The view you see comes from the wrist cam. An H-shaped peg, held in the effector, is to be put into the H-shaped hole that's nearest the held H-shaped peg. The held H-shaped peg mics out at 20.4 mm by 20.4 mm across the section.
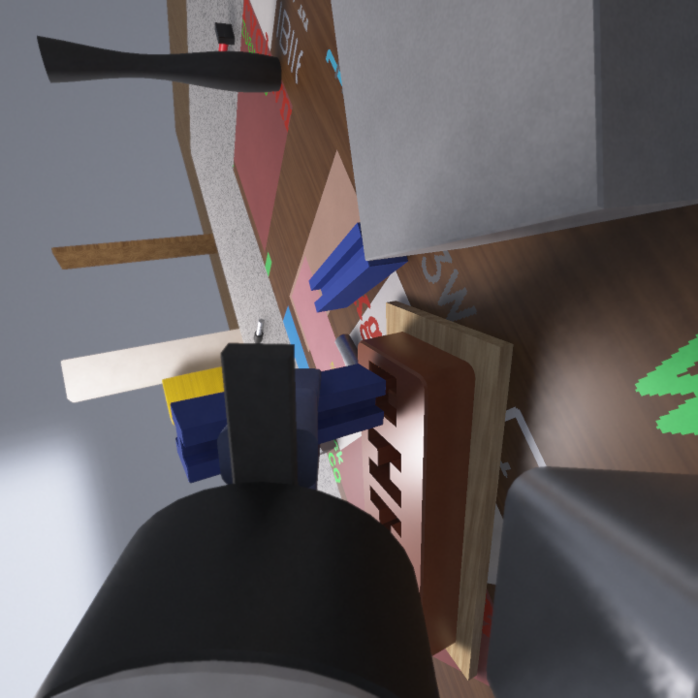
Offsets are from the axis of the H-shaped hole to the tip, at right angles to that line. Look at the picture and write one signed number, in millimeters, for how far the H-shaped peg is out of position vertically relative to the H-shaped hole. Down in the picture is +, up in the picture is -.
-1.0 mm
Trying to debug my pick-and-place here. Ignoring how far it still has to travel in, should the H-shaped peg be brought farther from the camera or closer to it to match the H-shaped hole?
Closer
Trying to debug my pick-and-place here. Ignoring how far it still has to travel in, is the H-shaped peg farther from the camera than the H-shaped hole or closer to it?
Farther
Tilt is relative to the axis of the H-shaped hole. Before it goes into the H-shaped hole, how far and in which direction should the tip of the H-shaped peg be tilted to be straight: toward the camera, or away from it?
6.5° toward the camera
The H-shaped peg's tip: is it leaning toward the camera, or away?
away
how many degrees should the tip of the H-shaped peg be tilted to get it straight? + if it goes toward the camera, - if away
+6.5°
